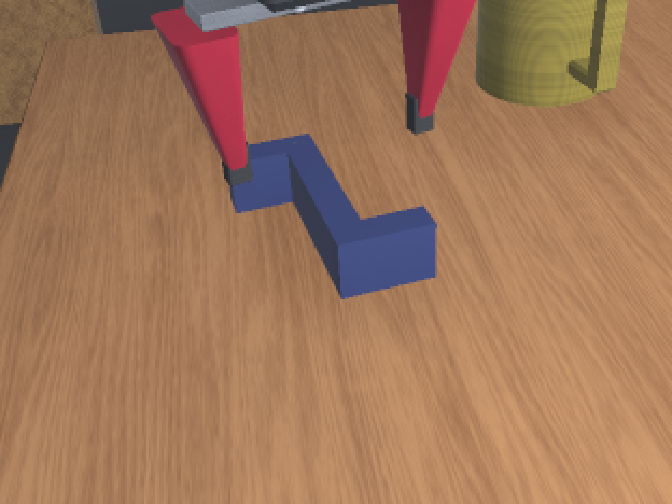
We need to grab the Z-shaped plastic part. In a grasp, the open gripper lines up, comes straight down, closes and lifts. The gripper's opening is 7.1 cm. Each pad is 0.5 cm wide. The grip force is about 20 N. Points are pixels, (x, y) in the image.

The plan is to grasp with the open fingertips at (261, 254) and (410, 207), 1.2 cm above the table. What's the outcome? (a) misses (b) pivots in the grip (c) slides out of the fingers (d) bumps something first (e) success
e
